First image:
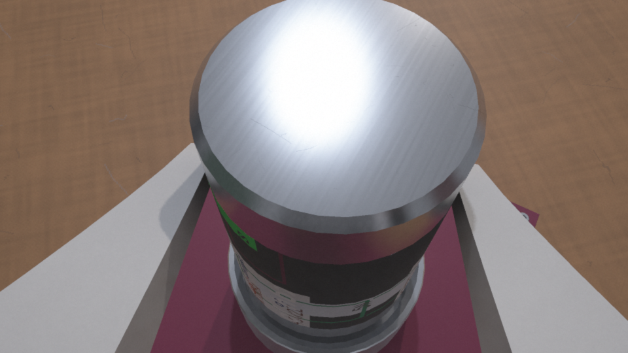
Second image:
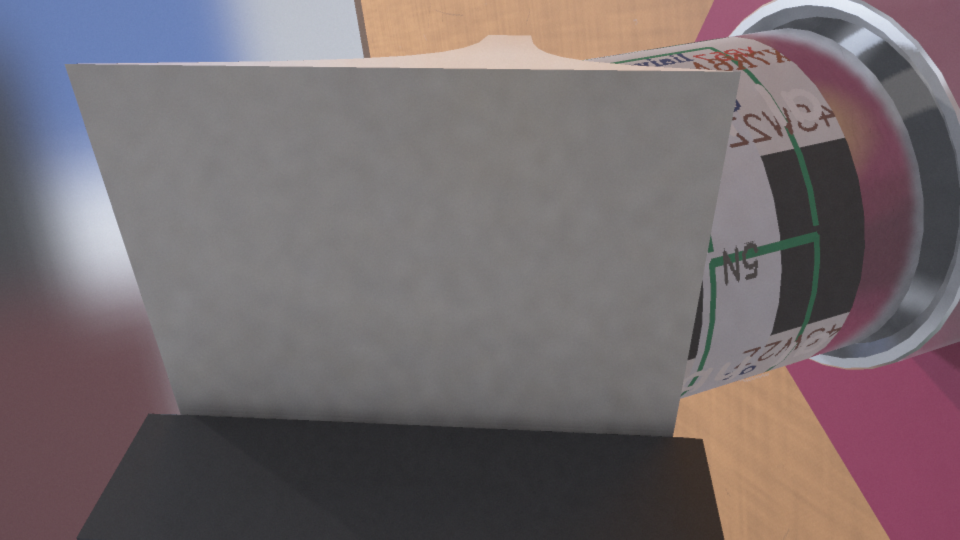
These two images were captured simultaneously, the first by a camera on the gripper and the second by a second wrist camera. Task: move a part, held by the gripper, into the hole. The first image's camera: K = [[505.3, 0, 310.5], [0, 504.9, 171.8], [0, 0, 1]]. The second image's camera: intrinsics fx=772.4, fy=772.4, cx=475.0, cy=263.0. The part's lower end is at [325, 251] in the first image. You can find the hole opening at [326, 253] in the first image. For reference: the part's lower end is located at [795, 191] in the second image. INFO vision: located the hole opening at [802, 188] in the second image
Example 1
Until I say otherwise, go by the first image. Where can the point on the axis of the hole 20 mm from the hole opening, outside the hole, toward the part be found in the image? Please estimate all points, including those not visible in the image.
[328, 228]
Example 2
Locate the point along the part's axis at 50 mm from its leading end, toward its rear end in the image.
[331, 175]
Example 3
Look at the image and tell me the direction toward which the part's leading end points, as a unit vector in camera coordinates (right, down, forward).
[0.00, 0.49, 0.87]
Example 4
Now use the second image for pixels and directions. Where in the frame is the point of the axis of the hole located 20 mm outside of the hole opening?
[702, 211]
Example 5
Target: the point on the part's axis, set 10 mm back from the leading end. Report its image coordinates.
[745, 203]
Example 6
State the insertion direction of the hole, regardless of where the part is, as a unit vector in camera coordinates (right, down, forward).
[0.93, -0.22, 0.29]
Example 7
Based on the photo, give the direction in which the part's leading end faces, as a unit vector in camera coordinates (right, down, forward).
[0.93, -0.22, 0.29]
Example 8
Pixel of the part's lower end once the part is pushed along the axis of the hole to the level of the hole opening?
[802, 189]
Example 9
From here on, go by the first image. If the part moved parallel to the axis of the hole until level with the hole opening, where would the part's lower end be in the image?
[325, 253]
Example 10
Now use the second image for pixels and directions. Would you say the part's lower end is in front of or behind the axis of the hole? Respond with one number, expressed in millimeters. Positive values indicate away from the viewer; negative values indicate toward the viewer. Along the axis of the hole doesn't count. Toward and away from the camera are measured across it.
+0.2
